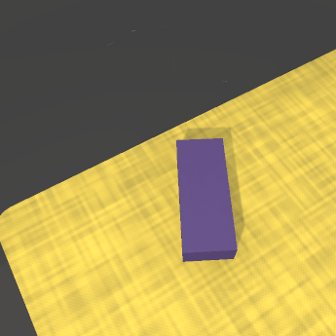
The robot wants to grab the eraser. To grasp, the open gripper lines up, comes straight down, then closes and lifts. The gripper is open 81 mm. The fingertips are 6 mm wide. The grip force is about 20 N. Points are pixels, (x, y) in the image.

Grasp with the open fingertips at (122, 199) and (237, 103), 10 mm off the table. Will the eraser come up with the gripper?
No
